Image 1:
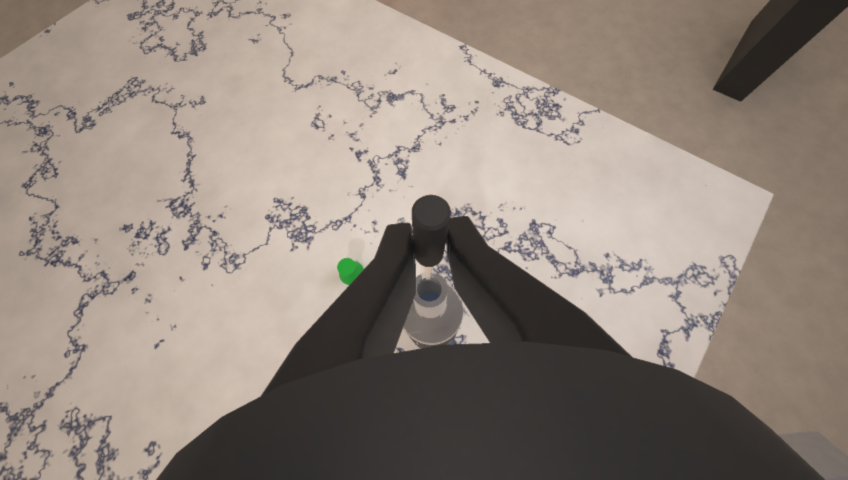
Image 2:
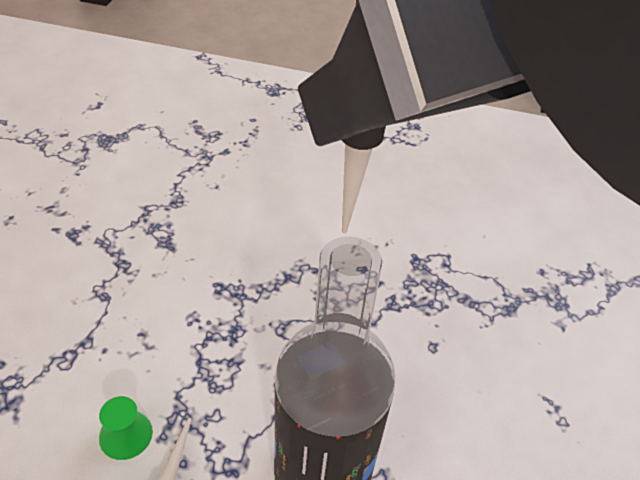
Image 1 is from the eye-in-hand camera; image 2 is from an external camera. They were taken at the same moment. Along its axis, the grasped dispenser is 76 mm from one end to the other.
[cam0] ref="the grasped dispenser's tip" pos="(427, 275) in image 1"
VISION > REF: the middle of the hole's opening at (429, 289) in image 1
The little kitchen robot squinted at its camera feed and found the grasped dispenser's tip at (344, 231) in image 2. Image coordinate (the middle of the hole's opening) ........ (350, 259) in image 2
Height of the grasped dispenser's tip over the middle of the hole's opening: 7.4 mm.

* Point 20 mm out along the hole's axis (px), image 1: (428, 279)
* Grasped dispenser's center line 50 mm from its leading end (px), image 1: (429, 241)
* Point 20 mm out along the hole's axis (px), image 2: (357, 212)
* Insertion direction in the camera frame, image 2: [-0.05, 0.68, 0.74]
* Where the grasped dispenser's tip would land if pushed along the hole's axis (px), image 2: (342, 248)
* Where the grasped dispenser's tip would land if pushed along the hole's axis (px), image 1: (428, 279)
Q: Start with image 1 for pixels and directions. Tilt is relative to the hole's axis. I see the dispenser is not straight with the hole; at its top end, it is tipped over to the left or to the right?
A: It is tipped to the right.
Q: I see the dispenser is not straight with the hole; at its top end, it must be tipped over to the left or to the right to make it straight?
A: It must be tipped to the left.
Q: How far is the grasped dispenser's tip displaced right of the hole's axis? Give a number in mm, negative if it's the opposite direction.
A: -0.6
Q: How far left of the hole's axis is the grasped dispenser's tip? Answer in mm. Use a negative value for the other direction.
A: 0.6
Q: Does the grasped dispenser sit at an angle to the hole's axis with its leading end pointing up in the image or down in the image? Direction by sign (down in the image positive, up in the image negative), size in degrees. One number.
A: -1
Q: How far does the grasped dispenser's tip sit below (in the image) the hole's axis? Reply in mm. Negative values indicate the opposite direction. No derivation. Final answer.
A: -5.1
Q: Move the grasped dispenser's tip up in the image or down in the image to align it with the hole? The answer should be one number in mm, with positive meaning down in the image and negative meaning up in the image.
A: 5.1
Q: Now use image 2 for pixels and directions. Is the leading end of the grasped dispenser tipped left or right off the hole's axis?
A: Left
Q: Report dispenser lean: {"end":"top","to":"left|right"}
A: {"end":"top","to":"right"}
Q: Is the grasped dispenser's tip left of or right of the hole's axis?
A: Left
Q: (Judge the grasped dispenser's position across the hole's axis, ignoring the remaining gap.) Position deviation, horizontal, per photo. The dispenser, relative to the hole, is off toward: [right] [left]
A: Left
